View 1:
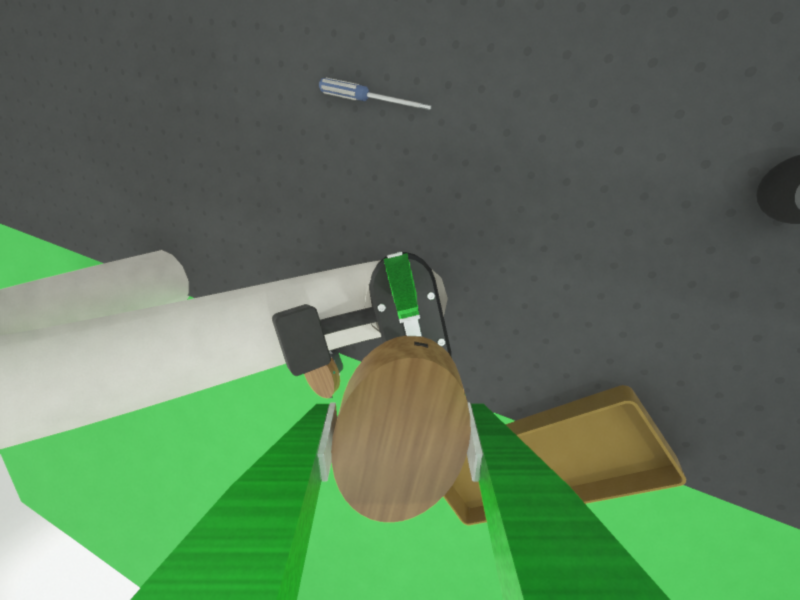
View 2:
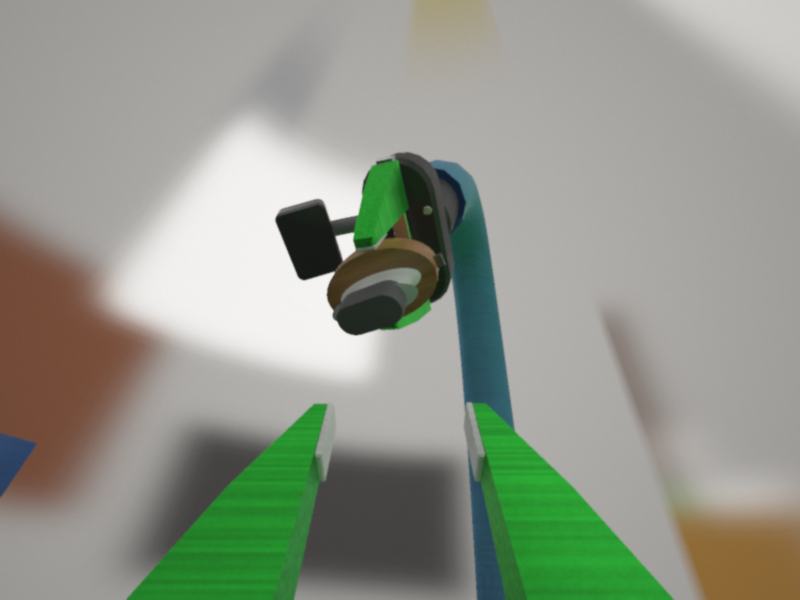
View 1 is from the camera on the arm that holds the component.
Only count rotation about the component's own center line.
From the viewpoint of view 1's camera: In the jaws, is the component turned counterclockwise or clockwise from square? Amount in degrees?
Clockwise, 12°
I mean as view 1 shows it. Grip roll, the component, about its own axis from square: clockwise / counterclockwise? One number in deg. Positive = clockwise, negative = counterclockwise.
12
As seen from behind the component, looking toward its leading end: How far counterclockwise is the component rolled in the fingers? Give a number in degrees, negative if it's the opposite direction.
-12
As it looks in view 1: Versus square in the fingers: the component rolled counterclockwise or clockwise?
Clockwise
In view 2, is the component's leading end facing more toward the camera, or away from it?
Toward
